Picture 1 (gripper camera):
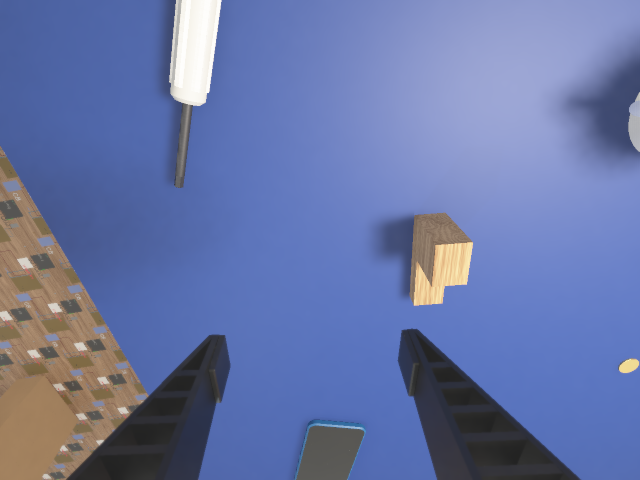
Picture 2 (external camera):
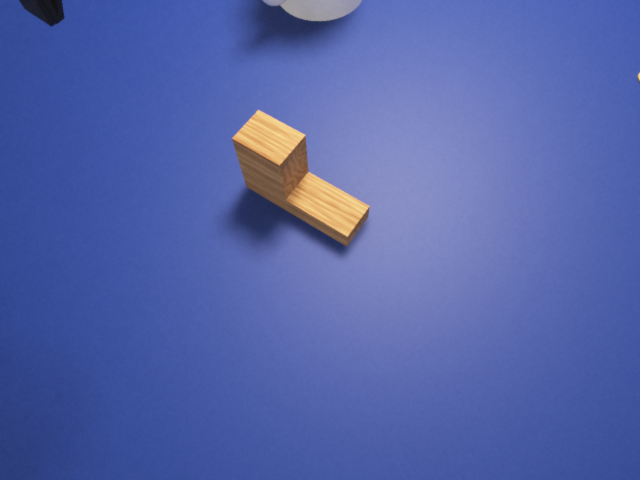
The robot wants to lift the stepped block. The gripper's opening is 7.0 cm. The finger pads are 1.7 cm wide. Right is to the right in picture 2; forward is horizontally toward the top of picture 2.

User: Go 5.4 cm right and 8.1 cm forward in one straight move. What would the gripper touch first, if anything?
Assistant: Nothing
